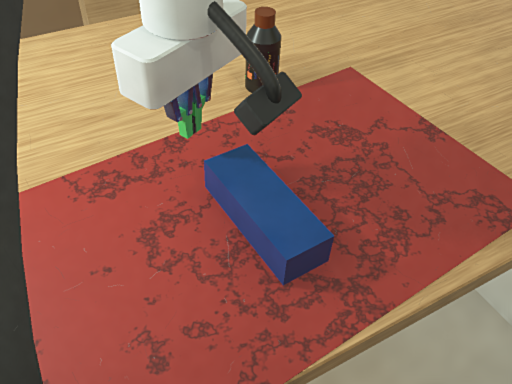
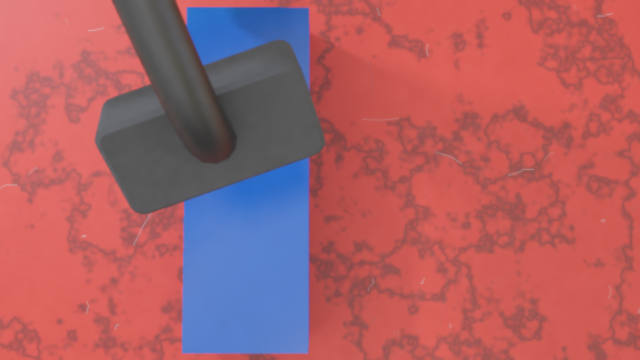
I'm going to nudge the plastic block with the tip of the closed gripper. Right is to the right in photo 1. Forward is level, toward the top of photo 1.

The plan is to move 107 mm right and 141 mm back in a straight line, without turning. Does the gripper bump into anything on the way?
No
